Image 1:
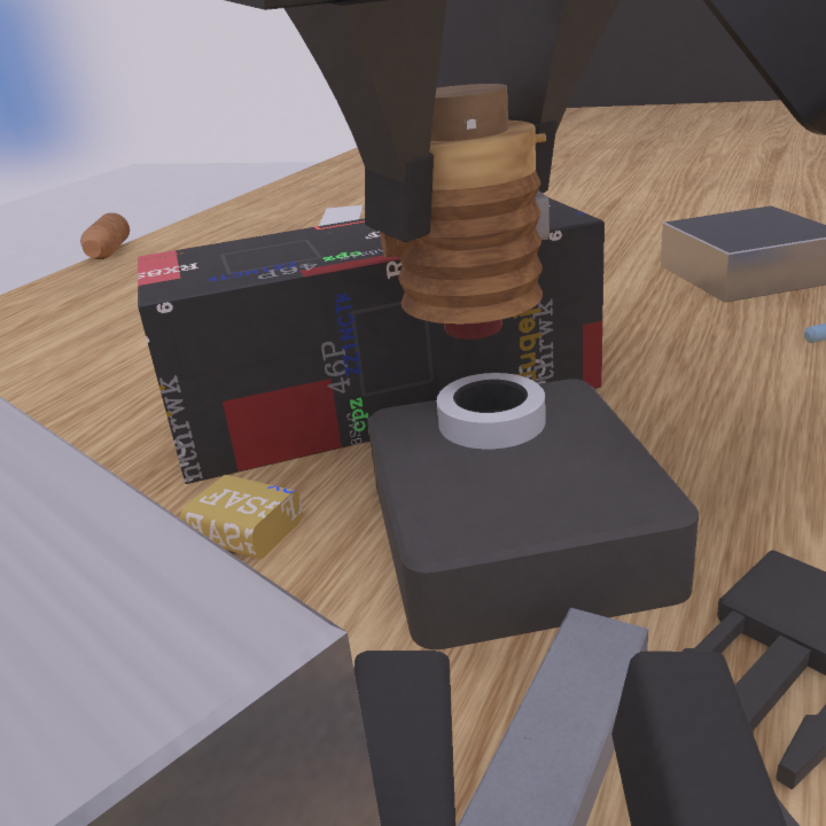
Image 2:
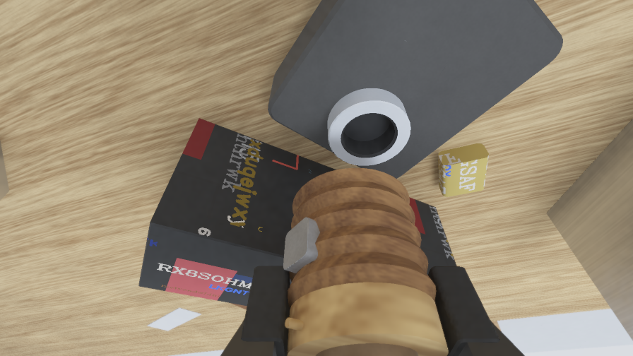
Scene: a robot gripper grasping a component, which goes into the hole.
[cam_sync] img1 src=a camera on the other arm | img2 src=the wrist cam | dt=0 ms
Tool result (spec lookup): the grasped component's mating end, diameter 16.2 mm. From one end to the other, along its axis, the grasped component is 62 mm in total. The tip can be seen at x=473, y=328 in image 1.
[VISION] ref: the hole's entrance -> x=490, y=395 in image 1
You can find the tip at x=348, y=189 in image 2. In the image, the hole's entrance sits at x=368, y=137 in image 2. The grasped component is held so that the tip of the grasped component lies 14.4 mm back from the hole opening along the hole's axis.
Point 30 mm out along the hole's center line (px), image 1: x=484, y=290
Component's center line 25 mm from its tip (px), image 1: x=467, y=239
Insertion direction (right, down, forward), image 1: [0.09, 0.88, 0.46]
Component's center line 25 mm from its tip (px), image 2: x=354, y=252
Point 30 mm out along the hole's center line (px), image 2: x=382, y=202
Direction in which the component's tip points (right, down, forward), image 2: [0.01, -0.72, 0.69]
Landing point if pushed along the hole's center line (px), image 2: x=345, y=161
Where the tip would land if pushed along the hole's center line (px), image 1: x=476, y=374

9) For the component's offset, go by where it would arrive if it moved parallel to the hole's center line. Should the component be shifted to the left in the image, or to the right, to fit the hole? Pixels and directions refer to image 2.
It should be shifted to the right.

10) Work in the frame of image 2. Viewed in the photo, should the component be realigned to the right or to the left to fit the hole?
Right

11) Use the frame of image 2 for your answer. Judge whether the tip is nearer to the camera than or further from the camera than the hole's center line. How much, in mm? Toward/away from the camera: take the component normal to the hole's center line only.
10.0 mm further

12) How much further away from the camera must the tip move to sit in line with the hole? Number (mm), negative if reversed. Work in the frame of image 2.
-10.0
